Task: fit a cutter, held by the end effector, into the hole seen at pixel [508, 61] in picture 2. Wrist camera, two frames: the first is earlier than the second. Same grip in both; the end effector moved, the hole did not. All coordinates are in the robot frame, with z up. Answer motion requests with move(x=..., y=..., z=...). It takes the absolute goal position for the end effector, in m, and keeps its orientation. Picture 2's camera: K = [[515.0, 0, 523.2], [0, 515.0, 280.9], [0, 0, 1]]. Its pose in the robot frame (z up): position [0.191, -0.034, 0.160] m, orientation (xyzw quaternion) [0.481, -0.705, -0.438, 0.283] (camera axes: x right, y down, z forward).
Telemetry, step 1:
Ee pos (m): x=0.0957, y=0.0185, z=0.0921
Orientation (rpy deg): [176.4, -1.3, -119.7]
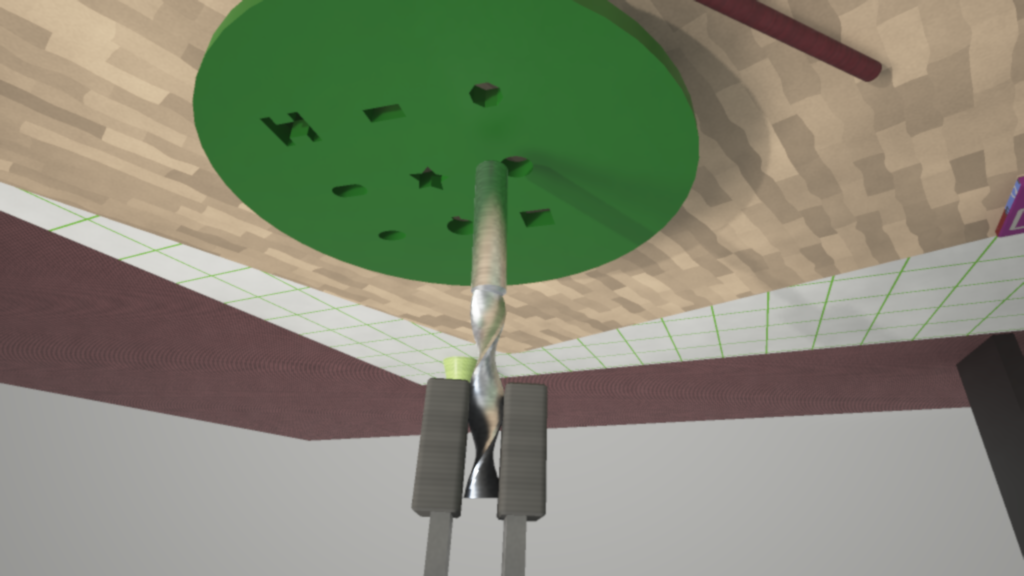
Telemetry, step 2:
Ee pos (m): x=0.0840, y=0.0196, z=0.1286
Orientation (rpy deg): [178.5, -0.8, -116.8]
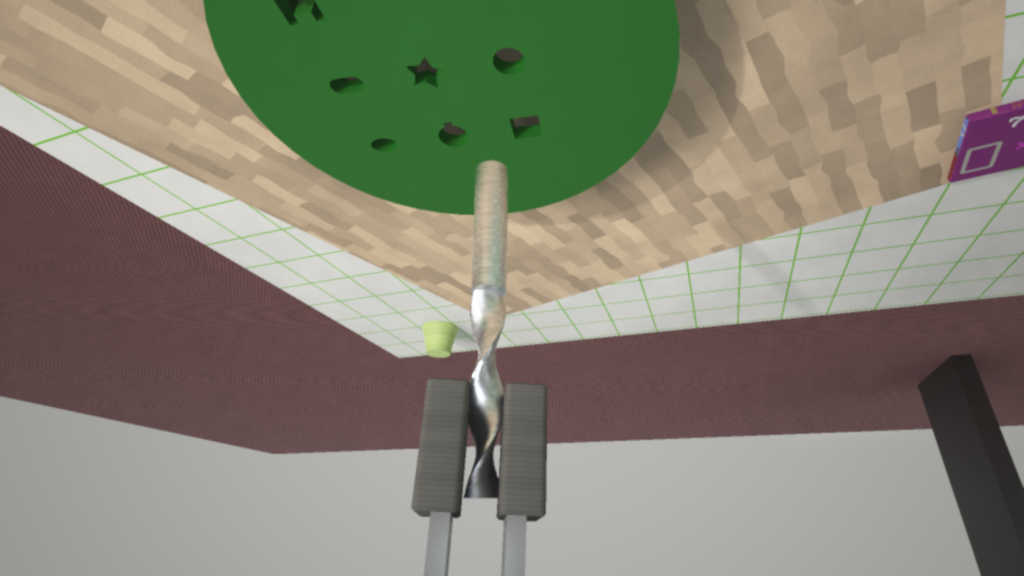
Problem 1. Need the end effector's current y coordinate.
0.0196 m
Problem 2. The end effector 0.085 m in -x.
move(x=-0.0010, y=0.0196, z=0.1286)
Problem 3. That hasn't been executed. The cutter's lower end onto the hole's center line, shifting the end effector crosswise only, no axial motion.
move(x=0.0820, y=0.0170, z=0.1286)
